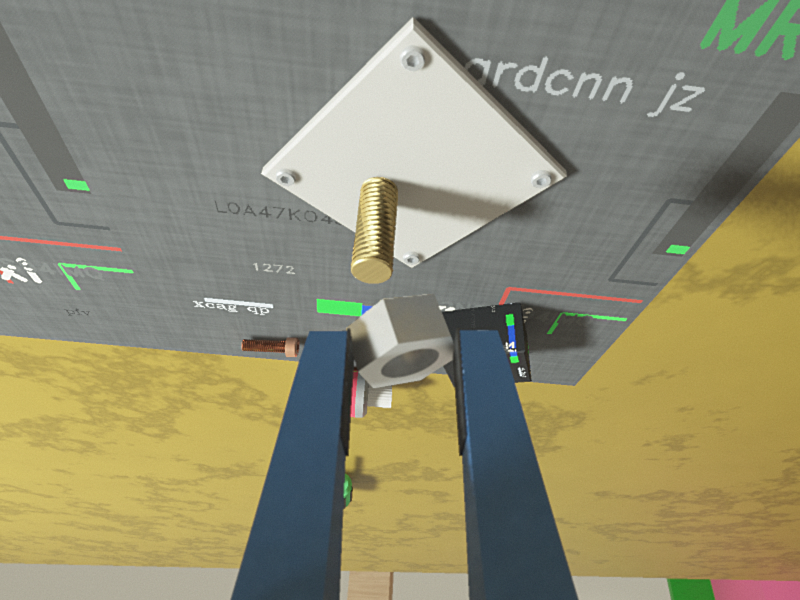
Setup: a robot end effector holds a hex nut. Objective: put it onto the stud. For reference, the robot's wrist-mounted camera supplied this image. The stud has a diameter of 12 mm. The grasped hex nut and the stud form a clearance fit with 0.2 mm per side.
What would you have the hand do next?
Swing the hex nut's rear end 20° left and 2° toward the camera, pivoting on its leading end. Shift the hex nut 6.7 mm left and 22.9 mm away from the camera. Then slide it straight on.
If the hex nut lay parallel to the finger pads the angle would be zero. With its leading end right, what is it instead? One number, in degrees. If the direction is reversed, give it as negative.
-17
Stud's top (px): [371, 272]
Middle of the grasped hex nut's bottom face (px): [395, 320]
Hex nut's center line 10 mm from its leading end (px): [409, 362]
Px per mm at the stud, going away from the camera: 2.2
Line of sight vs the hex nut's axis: 63°
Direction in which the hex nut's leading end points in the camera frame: [-0.29, -0.83, 0.48]
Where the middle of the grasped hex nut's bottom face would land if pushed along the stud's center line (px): [402, 218]
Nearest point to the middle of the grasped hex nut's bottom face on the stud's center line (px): [362, 367]
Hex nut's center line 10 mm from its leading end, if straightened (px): [393, 363]
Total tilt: 20°
